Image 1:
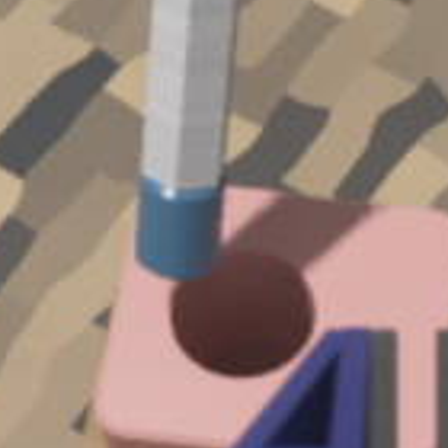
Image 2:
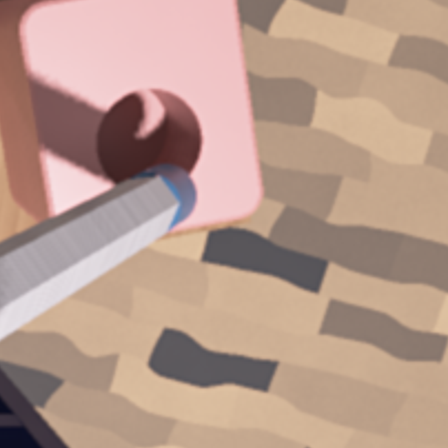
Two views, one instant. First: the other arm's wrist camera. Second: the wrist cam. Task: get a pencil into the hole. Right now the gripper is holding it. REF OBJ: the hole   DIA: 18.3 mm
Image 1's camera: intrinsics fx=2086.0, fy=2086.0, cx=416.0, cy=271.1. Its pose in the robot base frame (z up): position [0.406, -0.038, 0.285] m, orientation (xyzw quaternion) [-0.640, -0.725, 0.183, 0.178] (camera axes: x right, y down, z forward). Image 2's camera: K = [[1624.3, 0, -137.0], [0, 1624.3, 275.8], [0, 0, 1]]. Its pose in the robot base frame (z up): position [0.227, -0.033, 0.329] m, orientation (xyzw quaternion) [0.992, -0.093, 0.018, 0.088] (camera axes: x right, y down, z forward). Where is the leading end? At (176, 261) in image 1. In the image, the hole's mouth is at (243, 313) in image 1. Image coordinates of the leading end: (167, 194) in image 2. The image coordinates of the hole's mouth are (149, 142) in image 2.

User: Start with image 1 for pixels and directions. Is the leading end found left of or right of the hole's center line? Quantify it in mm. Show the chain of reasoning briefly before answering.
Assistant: Leading end at (176, 261), hole at (243, 313)
Gap along the axis ≈ 10.4 mm
Pushed straight in, it lands at (182, 303)
Its miss has a component of 58.9 px left
Scale that way ≈ 8.04 px/mm
Offset = 58.9 / 8.04 = 7.3 mm
Answer: 7.3 mm left
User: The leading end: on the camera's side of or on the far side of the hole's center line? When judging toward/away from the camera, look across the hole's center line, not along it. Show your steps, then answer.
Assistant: Image 1: leading end at (176, 261), hole at (243, 313)
Image 2: leading end at (167, 194), hole at (149, 142)
Let g be the gap along the axis, d the offset away from image 1's camera, and s the offset to the right in image 1
s ≈ -7.3 mm
In image 1 it looks 7.0 mm out along the axis: 0.48 g + 0.88 d + 0.03 s = 7.0
In image 2 it looks 6.1 mm out along the axis: 0.24 g - 0.65 d - 0.72 s = 6.1
Solving: g = 10.4 mm, d = 2.5 mm
Answer: Far side
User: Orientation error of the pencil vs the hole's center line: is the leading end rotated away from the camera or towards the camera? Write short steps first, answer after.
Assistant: If it were straight, the pencil would be seen about 30° from end-on
It's seen about 56° from end-on
Its back end leans 56 - 30 = 26° away from the camera, so its leading end points towards the camera
Answer: Towards
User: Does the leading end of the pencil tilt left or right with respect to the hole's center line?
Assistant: Left
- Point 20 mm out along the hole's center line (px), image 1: (234, 231)
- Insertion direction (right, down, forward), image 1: [-0.02, 0.49, 0.87]
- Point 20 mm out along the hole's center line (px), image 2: (177, 153)
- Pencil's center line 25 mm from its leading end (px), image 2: (126, 217)
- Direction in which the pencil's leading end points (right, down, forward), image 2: [0.42, -0.18, 0.89]
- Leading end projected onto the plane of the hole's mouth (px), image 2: (153, 187)
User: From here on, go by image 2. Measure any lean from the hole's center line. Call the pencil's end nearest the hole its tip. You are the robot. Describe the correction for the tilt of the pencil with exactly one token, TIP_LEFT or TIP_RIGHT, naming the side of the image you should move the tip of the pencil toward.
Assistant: TIP_LEFT
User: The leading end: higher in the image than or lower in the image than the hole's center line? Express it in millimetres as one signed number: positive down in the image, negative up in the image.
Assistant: 7.7
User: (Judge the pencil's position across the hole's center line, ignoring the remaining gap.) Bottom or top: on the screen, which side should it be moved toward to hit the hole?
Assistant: top
